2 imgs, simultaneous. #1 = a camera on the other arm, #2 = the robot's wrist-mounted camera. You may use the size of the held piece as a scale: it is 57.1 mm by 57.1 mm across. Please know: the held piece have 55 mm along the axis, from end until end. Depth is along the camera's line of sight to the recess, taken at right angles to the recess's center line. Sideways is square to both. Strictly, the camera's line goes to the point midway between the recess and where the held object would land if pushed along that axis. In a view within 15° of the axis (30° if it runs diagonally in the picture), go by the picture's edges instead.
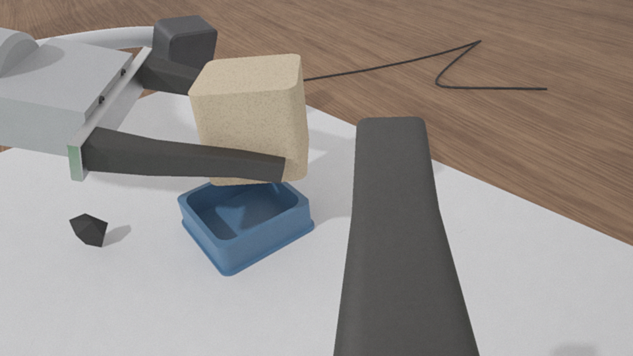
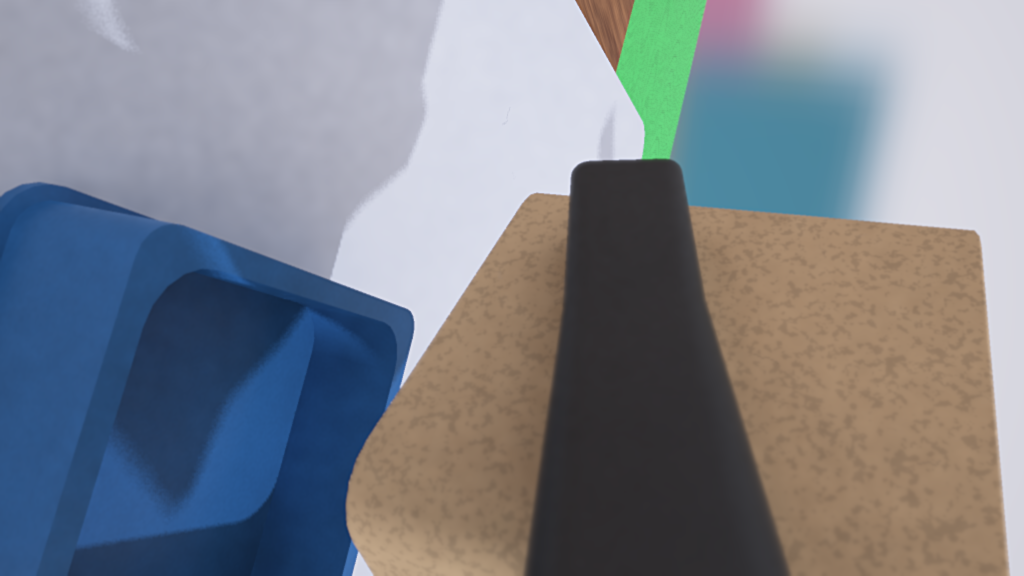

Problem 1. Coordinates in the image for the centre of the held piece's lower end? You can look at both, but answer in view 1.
[262, 158]
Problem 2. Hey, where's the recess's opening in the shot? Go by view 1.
[241, 199]
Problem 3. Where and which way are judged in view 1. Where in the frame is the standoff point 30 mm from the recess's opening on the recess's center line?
[233, 162]
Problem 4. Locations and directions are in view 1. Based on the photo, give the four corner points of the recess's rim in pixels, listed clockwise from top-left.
[181, 197], [257, 163], [303, 201], [222, 244]
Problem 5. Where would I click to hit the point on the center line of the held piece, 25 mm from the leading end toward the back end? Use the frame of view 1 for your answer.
[256, 121]
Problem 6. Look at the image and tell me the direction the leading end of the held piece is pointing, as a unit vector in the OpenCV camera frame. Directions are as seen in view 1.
[0.08, 0.84, 0.54]
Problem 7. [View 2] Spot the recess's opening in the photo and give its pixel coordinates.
[262, 496]
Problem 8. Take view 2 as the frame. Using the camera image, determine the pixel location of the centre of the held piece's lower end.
[499, 443]
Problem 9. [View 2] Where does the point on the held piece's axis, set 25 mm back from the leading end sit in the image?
[669, 485]
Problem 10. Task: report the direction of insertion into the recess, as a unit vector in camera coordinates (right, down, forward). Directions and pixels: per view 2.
[-0.92, -0.17, 0.35]
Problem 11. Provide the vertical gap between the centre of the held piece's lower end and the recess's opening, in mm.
30.5
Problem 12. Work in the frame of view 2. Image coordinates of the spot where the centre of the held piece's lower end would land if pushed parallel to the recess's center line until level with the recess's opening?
[328, 396]
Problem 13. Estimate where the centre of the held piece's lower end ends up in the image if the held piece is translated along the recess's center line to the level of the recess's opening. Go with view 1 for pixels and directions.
[269, 196]
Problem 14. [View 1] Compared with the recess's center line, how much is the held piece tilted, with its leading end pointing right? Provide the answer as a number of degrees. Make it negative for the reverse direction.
-0.4
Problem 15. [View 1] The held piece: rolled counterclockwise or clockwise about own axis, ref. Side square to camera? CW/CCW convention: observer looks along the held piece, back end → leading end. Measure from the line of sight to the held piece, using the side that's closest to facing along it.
clockwise
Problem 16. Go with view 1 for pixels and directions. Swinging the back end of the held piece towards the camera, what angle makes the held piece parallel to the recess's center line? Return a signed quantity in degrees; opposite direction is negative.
3.5
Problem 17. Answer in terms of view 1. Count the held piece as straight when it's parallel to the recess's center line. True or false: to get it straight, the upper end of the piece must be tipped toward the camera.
True
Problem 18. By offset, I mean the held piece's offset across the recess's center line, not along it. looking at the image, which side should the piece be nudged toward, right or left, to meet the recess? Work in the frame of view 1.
left
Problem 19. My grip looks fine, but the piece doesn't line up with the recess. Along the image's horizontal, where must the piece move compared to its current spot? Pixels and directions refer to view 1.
To the left of it.
